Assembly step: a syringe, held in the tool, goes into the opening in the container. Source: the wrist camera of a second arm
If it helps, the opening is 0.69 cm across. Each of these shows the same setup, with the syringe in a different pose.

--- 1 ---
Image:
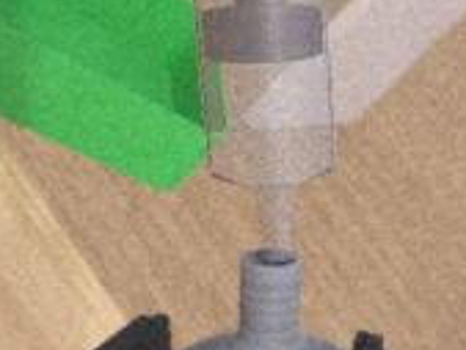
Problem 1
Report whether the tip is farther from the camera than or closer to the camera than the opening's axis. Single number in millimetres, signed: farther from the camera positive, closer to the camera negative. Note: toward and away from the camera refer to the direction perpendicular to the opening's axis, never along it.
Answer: -1.0
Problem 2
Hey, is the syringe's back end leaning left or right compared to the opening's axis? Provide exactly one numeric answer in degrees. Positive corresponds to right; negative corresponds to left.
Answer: -6
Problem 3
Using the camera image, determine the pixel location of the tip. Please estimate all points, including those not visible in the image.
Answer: (279, 256)
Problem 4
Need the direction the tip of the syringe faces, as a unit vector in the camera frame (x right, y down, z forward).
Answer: [0.00, 0.95, 0.32]
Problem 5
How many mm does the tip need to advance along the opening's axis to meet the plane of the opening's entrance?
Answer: 0.6 mm

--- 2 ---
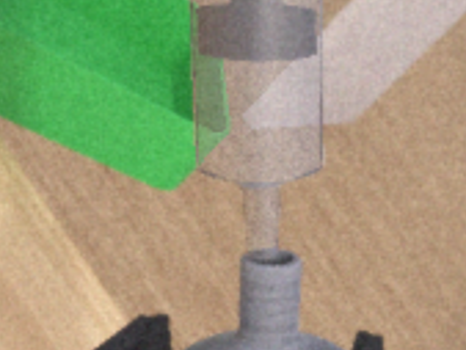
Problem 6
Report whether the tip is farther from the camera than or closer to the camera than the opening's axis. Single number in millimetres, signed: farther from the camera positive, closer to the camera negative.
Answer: 0.7
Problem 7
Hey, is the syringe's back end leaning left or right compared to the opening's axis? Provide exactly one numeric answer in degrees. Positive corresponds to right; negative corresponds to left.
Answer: -3
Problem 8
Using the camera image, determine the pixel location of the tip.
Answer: (262, 254)
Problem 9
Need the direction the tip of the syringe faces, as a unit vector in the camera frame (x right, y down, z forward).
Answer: [-0.05, 0.95, 0.31]
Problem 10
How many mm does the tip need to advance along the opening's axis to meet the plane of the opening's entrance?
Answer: 0.3 mm

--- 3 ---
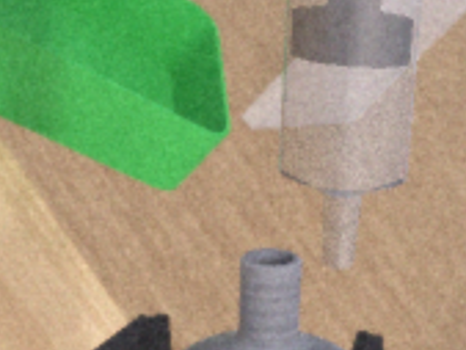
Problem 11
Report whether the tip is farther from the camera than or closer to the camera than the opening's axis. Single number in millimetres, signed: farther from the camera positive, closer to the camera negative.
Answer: -5.6
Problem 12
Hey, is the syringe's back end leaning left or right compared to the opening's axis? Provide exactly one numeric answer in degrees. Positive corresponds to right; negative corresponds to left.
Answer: 0
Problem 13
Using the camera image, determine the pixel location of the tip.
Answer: (337, 263)
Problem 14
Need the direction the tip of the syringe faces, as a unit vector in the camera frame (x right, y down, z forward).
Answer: [-0.11, 0.95, 0.29]
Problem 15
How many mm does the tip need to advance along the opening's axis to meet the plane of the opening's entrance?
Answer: 1.5 mm

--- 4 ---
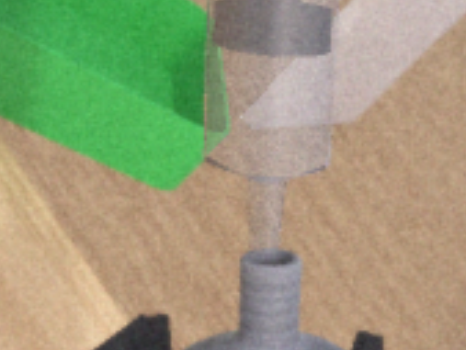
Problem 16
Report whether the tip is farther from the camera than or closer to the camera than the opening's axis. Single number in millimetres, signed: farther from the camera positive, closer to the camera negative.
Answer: 1.3
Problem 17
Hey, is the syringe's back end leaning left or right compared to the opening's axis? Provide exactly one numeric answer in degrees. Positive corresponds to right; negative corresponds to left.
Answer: 0
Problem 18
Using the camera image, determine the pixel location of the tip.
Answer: (263, 248)
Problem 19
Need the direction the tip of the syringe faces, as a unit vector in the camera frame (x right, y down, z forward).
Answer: [-0.11, 0.95, 0.29]
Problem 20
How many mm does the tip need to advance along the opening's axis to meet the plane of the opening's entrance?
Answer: 1.0 mm

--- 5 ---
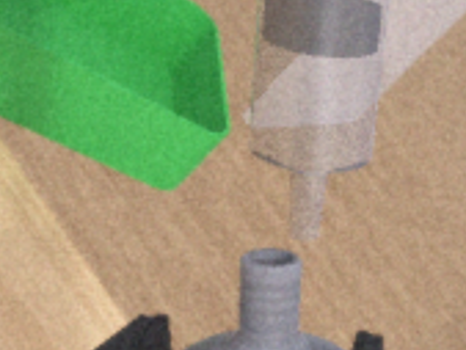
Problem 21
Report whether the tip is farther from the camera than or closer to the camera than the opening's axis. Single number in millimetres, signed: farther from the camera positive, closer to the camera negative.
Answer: 4.3
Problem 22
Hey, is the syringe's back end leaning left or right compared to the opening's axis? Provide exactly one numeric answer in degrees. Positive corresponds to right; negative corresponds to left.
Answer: 2
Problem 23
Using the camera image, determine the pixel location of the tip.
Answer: (303, 234)
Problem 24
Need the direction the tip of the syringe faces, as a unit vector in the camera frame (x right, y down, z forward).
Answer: [-0.15, 0.91, 0.38]
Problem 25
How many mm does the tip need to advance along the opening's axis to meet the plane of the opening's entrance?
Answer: 2.5 mm

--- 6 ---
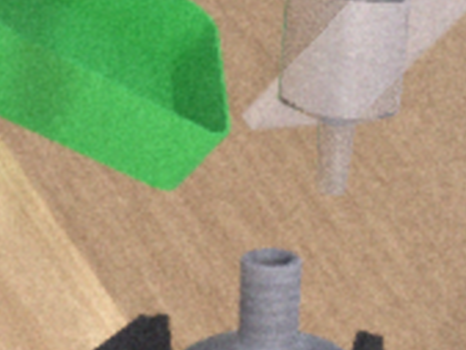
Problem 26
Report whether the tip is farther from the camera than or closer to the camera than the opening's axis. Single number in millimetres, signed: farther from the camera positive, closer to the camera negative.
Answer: 7.0
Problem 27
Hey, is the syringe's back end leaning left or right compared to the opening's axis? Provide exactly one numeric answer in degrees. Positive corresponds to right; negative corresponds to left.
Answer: 2
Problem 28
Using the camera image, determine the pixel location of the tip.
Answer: (330, 191)
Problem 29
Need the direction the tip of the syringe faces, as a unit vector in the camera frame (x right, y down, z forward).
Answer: [-0.14, 0.94, 0.30]
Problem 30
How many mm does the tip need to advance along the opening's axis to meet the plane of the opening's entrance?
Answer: 9.3 mm

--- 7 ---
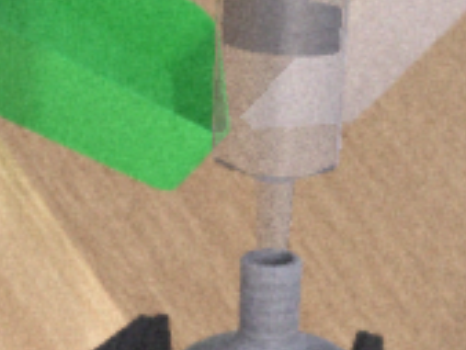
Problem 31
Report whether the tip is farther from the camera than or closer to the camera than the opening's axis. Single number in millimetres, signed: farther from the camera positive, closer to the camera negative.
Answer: 0.0
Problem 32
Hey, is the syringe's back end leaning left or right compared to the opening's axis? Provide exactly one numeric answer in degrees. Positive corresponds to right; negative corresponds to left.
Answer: 0
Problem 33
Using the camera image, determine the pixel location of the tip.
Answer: (272, 248)
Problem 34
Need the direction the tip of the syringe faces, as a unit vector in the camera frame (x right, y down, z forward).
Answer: [-0.11, 0.95, 0.29]
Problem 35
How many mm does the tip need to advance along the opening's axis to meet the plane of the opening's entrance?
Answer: 1.4 mm

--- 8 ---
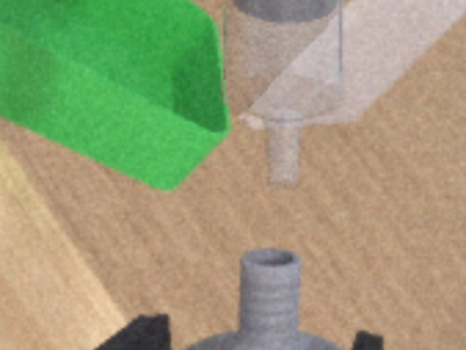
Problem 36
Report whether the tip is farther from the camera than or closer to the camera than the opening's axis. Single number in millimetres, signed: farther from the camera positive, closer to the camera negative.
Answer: 0.9
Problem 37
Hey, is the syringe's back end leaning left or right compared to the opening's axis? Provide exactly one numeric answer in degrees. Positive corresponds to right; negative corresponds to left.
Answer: -2
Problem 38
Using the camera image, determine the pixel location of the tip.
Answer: (281, 185)
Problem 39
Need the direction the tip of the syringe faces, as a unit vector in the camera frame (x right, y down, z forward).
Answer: [0.04, 0.96, -0.28]
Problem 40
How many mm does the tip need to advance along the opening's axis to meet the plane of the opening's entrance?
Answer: 11.6 mm
